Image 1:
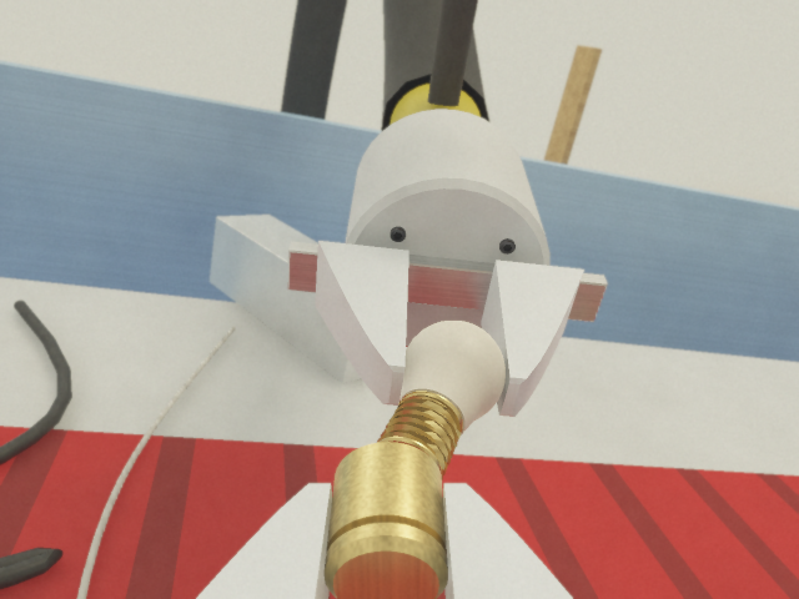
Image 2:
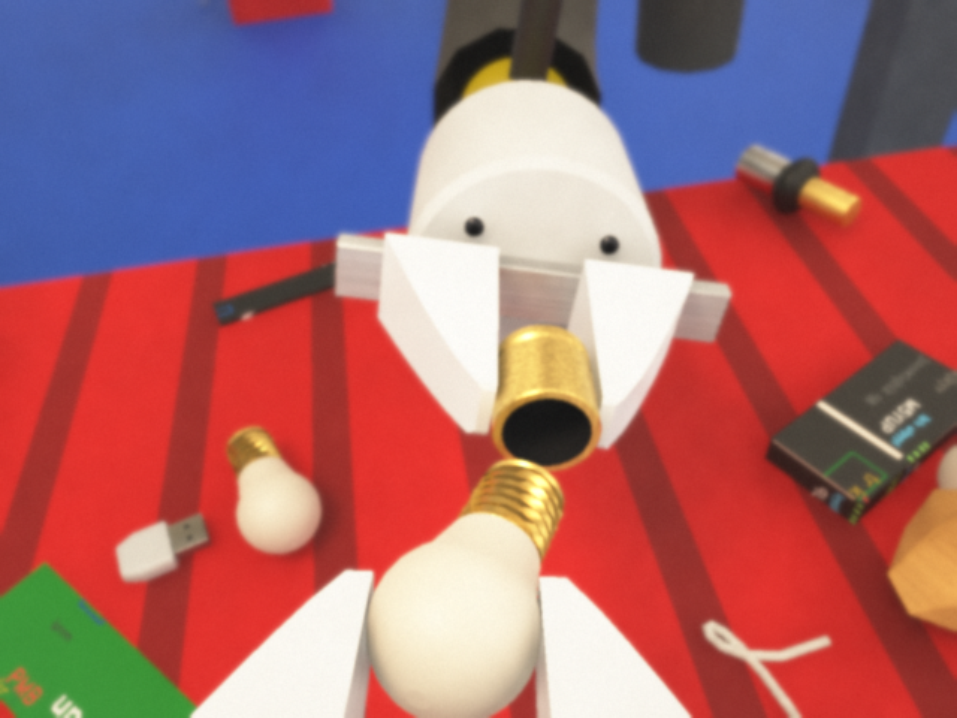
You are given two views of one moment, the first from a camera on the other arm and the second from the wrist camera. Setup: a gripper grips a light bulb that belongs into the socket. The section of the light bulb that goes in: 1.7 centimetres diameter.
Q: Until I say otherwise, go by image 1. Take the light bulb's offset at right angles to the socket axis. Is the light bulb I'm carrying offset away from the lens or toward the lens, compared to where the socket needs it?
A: It's offset away from the lens.

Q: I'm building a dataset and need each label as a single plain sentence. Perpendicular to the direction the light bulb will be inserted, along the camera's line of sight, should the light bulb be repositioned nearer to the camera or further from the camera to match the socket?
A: It should be repositioned nearer to the camera.

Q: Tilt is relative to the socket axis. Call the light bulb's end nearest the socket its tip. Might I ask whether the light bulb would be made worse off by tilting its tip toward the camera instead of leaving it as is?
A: No

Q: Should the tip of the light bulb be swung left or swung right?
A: It should be swung right.

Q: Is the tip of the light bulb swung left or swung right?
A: It's swung left.

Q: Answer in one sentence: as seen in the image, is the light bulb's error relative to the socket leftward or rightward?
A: Its error is rightward.
